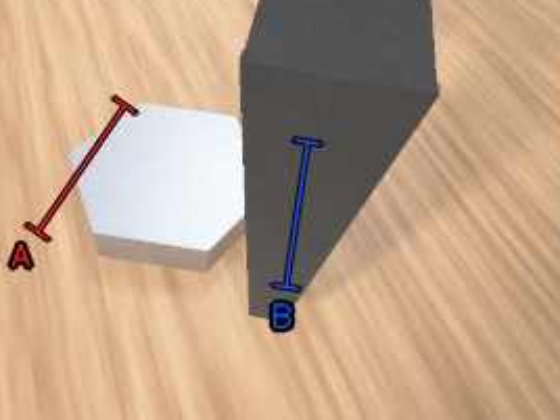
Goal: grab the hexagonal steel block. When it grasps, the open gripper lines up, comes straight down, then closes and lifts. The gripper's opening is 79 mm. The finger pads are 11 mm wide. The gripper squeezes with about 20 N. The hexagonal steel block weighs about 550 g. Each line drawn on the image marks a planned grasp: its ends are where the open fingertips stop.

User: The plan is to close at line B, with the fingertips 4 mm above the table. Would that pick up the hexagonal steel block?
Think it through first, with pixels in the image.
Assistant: Open fingertips: [286, 287] and [307, 142]
Way in: clear.
Between the pads: nothing. They close 5 mm to the side of it.
Answer: No
